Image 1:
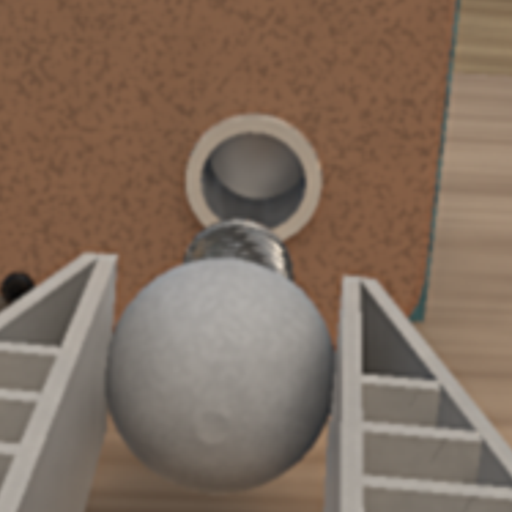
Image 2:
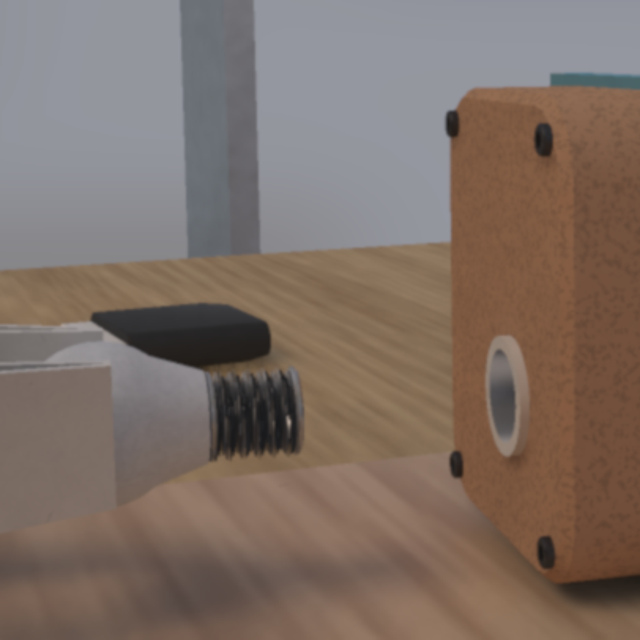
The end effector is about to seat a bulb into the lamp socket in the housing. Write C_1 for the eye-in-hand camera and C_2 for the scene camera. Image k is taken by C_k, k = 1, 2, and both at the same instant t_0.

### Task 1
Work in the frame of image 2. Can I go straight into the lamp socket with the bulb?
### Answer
Yes. It's lined up and straight, so push it straight in.
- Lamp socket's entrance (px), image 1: [253, 182]
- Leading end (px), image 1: [238, 270]
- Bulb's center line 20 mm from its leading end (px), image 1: [225, 350]
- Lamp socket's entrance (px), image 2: [502, 395]
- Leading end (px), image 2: [297, 410]
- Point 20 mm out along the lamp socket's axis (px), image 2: [357, 406]
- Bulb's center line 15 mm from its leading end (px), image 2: [181, 419]
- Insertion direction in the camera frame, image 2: [0.96, -0.04, 0.27]
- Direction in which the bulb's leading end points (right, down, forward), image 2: [0.96, -0.04, 0.28]
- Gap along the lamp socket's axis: 27.9 mm
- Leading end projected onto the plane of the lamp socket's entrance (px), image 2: [502, 395]
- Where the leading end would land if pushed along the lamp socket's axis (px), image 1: [253, 182]
